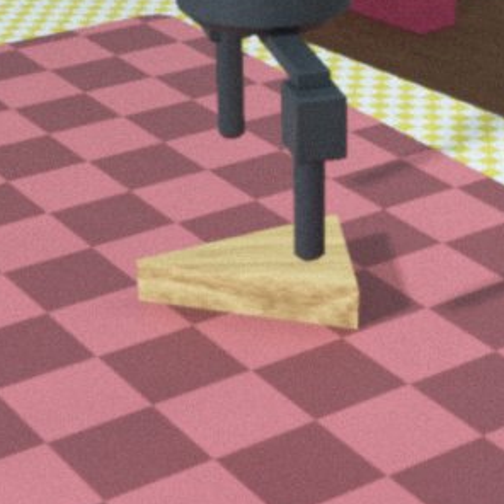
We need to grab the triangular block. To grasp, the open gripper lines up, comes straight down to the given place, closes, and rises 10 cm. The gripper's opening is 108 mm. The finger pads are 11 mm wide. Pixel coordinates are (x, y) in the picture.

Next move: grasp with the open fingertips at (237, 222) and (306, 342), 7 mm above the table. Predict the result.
It's held firmly, and lifts cleanly.
